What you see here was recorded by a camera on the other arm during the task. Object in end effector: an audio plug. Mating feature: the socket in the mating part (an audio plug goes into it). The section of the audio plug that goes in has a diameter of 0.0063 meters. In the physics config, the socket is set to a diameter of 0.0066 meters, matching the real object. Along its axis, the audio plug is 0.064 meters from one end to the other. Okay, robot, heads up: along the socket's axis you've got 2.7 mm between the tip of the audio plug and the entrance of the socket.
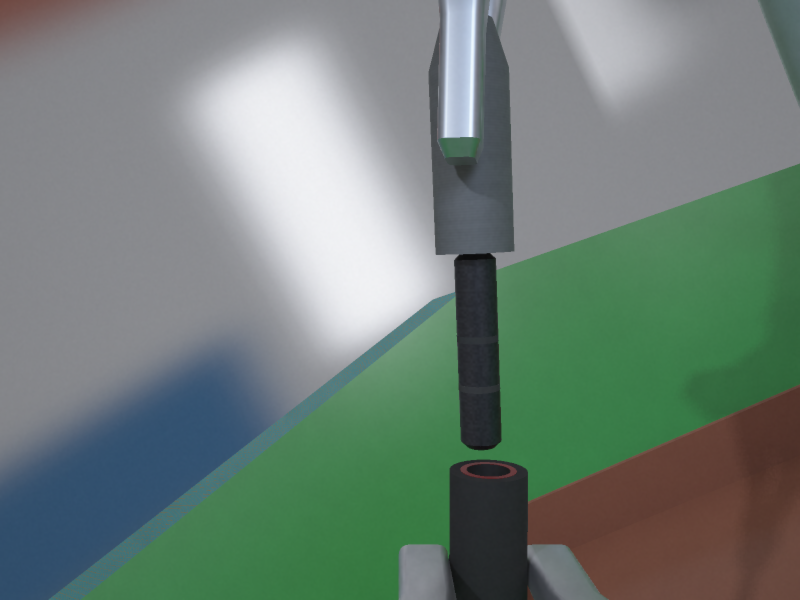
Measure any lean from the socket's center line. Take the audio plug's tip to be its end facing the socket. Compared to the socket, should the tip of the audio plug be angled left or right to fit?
Left.

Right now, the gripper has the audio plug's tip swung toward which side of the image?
Right
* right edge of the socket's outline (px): [510, 471]

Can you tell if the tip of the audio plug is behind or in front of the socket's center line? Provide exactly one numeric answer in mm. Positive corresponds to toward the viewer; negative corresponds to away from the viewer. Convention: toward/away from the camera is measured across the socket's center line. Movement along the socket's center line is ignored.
-3.8

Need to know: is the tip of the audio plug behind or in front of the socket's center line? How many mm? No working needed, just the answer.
behind, 3.8 mm

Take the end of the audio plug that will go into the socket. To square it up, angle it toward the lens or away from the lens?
Toward the lens
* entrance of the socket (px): [488, 470]
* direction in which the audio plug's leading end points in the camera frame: [0.04, 1.00, 0.09]
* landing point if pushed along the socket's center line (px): [481, 462]
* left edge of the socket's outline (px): [466, 469]
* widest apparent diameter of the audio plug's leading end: 29 px
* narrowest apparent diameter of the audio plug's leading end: 9 px
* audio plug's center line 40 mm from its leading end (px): [472, 186]
